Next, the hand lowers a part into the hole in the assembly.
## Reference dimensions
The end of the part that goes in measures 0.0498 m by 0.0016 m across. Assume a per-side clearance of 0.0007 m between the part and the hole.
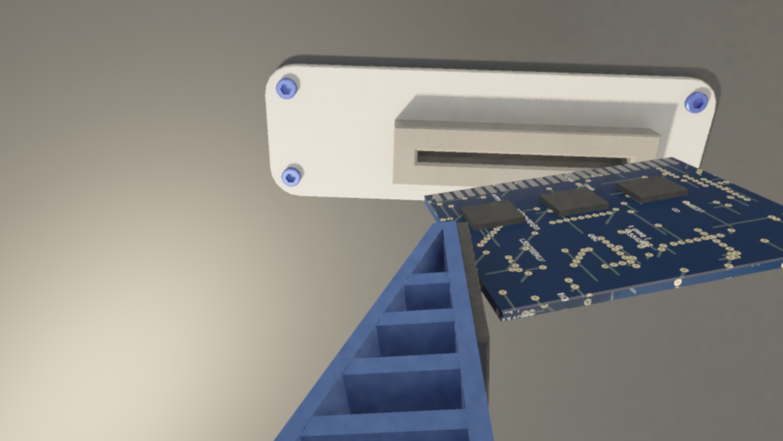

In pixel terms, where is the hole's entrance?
(523, 160)
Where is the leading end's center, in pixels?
(551, 179)
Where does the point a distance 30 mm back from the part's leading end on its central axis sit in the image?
(650, 250)
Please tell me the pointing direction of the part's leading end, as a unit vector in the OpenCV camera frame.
[-0.18, -0.40, 0.90]
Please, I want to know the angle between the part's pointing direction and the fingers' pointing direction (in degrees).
15°
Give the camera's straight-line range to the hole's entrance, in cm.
13.1 cm
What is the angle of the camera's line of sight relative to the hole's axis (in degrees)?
22°
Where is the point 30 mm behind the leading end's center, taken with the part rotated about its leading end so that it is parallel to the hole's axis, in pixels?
(605, 253)
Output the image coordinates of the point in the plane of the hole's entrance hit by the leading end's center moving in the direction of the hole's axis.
(523, 139)
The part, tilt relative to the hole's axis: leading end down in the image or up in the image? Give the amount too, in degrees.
0°
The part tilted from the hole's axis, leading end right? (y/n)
No
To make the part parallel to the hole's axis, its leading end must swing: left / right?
Right
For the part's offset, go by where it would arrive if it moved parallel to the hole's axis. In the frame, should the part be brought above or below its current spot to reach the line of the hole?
Below
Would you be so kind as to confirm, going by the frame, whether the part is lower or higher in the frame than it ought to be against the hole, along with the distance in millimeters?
Higher, 5.2 mm
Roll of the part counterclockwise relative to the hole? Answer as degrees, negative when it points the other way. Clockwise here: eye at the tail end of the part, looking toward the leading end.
7
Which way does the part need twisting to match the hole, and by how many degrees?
Clockwise, 7°
